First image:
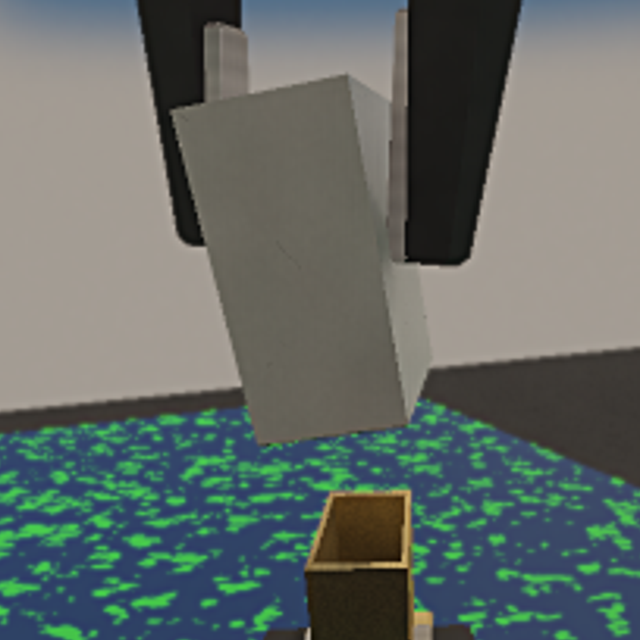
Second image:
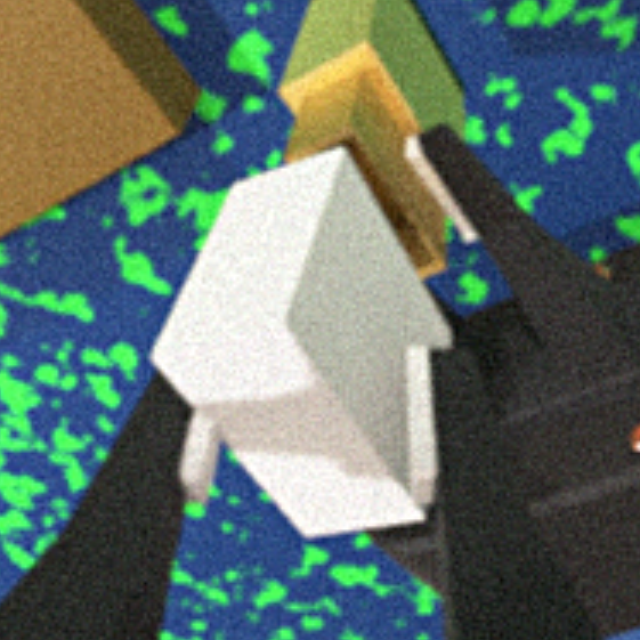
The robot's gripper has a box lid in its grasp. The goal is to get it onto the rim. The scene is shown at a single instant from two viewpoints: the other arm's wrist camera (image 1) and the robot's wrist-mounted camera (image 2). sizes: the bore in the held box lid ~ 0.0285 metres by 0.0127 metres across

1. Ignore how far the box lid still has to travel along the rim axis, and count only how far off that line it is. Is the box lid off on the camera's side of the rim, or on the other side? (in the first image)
the other side
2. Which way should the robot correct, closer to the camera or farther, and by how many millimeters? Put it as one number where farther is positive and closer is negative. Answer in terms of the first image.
-2.5 mm
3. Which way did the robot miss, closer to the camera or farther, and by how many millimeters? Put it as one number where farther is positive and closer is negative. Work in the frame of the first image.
+2.5 mm
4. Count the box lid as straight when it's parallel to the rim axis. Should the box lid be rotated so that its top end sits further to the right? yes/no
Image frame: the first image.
yes
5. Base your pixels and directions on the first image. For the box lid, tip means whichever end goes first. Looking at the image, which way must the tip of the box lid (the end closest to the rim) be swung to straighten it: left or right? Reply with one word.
left
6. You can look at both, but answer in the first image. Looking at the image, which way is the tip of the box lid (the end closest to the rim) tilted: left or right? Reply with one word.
right
